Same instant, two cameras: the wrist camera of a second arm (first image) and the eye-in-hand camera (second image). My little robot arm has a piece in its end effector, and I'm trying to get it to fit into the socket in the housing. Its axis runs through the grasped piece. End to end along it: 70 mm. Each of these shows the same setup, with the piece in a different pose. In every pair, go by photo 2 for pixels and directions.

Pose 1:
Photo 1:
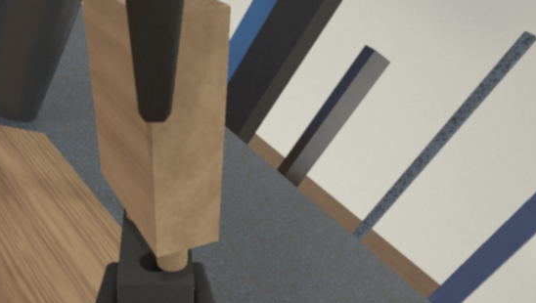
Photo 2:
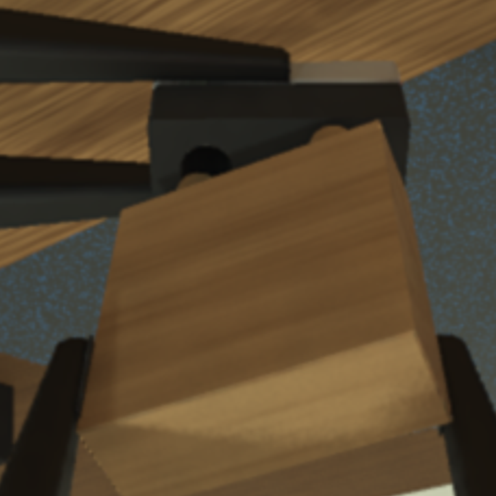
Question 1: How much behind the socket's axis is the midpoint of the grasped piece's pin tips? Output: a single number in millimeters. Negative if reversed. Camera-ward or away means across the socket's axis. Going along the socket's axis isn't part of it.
-0.3

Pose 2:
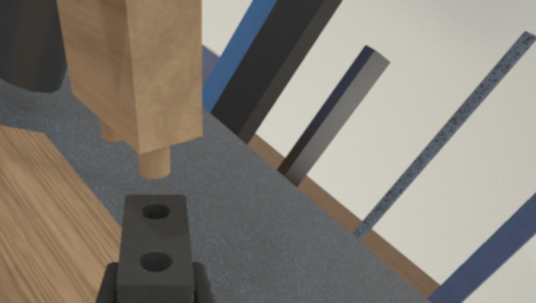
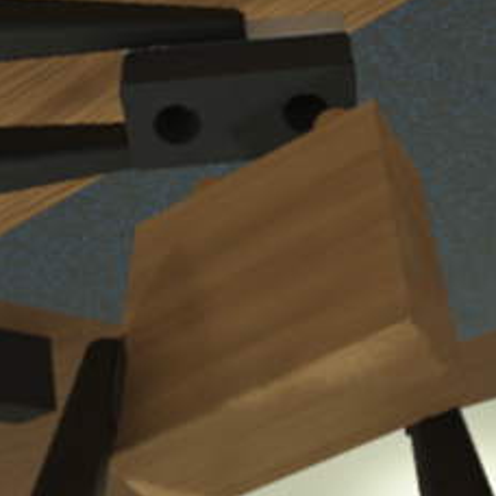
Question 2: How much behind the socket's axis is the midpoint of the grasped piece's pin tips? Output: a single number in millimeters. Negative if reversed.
-6.6

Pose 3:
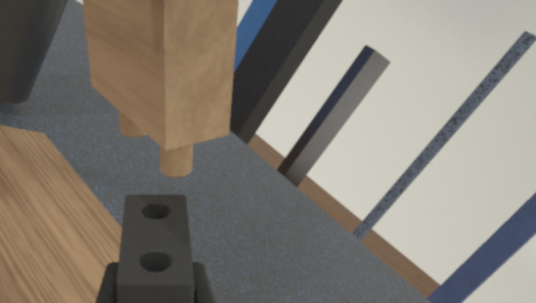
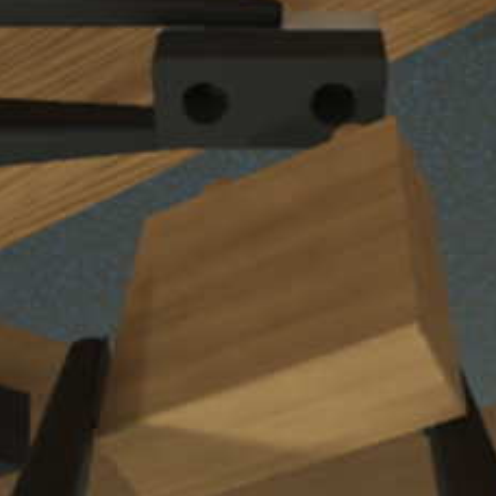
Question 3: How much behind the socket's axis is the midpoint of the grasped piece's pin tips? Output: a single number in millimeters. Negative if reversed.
-0.5

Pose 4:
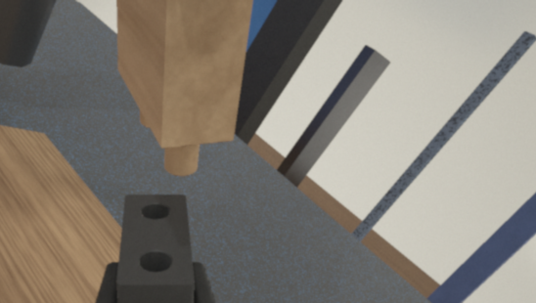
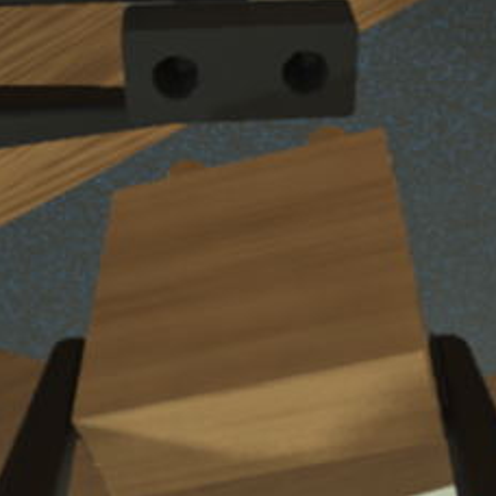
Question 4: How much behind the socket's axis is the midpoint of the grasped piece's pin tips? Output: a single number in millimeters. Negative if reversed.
+3.2

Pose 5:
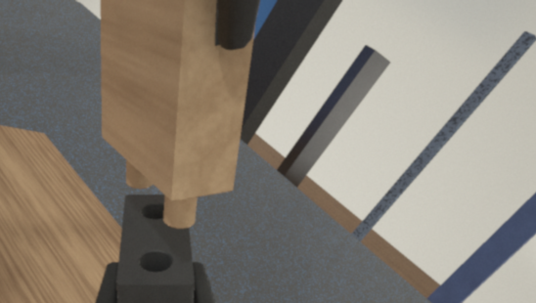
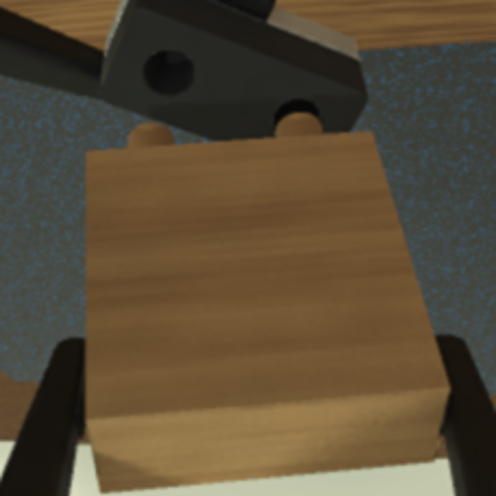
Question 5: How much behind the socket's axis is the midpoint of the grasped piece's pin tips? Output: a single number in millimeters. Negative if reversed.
-0.3

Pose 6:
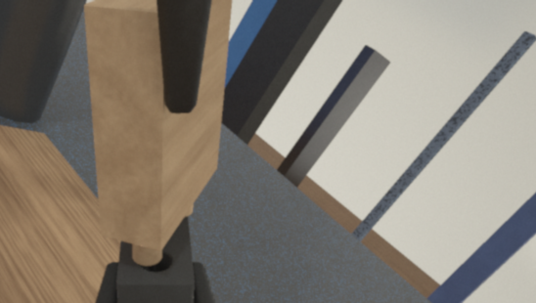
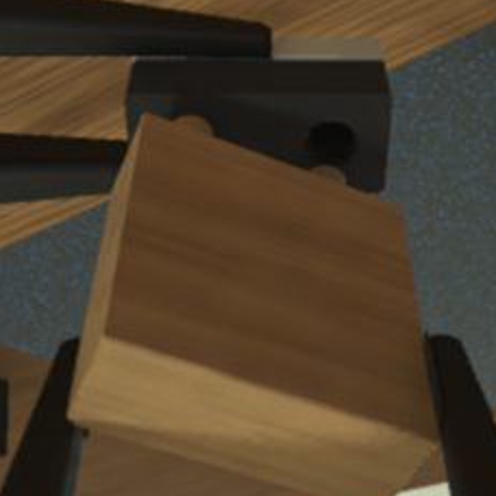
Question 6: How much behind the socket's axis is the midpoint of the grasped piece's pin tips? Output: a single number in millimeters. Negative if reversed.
+2.9
